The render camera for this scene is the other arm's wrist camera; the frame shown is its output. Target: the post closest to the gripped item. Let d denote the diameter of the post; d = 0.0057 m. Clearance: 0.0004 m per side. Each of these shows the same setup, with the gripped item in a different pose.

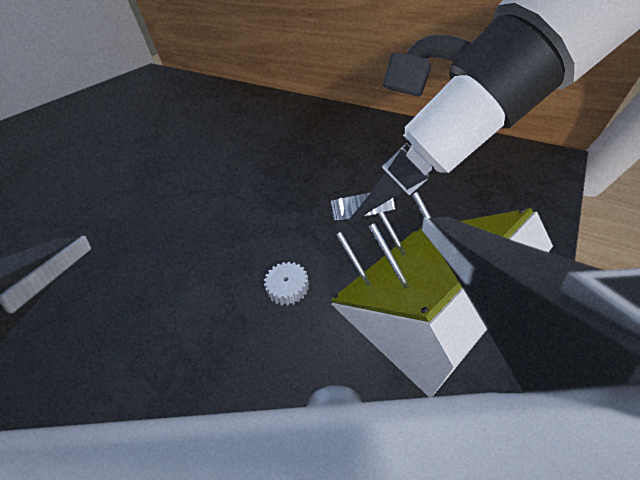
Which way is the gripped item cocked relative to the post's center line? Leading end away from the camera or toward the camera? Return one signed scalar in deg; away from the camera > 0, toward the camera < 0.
-5

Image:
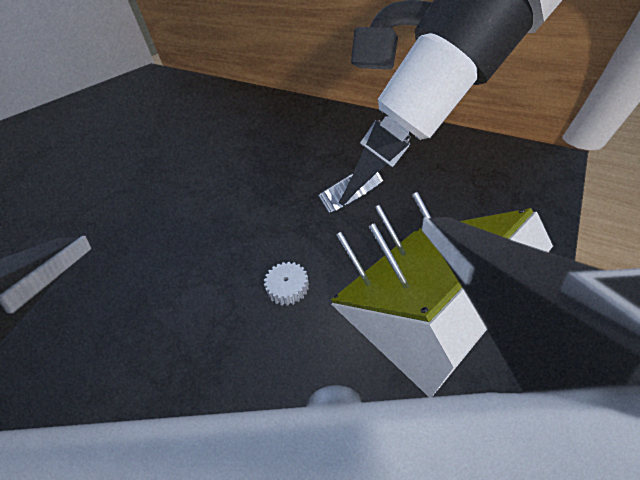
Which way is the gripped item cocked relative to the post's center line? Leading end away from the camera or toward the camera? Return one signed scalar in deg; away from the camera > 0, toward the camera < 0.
0

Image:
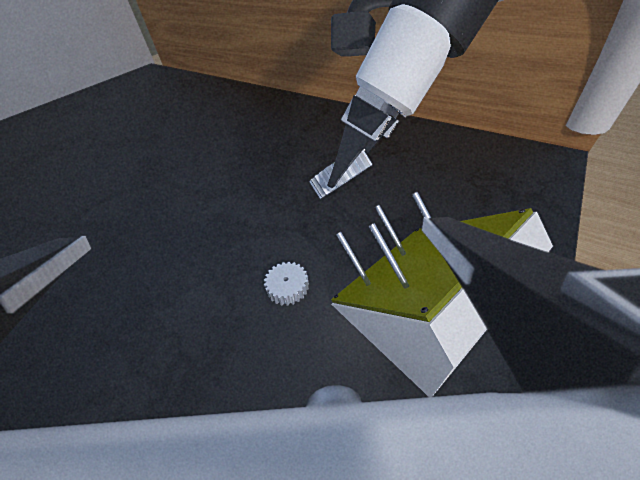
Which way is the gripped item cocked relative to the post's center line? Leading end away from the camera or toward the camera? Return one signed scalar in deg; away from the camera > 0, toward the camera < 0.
-2

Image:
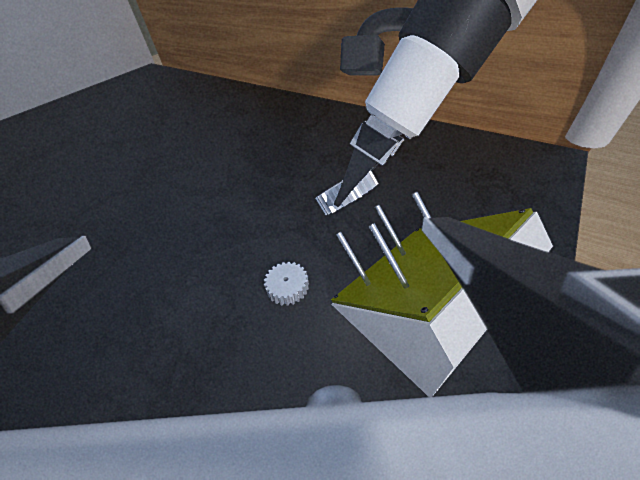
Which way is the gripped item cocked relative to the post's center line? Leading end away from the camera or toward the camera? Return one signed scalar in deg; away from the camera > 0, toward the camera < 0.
0

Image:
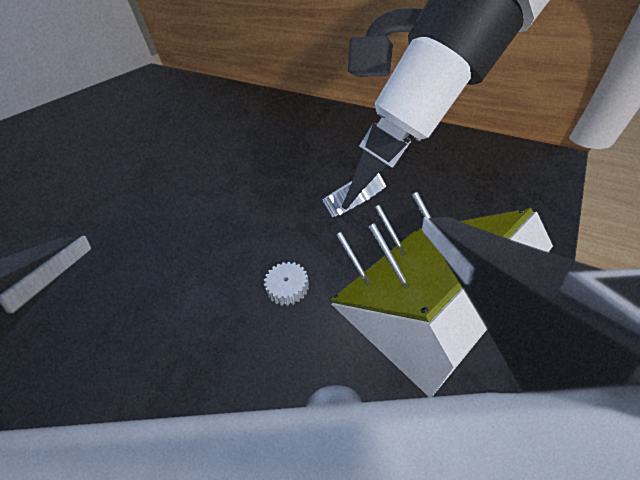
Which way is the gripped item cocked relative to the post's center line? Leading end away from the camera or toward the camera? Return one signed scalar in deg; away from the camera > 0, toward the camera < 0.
0

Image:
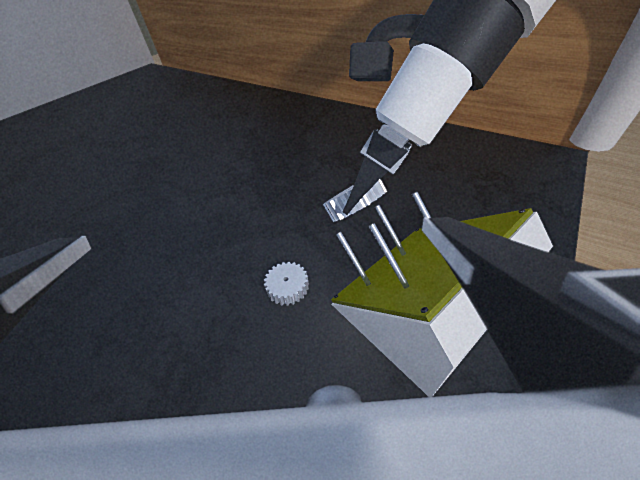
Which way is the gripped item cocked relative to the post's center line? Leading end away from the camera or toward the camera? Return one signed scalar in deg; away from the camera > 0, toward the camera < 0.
0

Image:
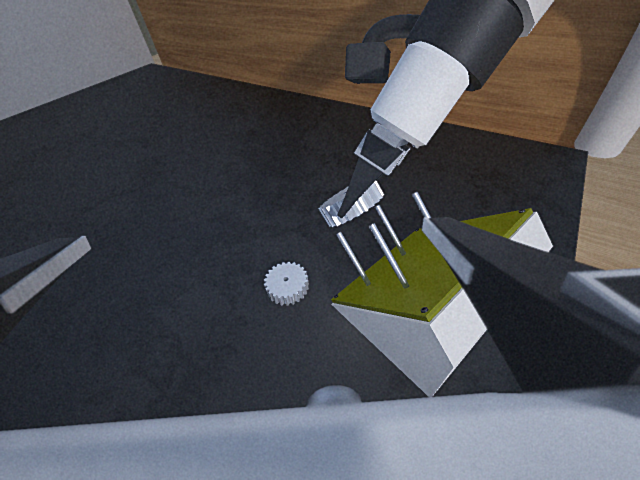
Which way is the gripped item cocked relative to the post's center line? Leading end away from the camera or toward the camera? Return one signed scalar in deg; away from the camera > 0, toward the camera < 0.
5
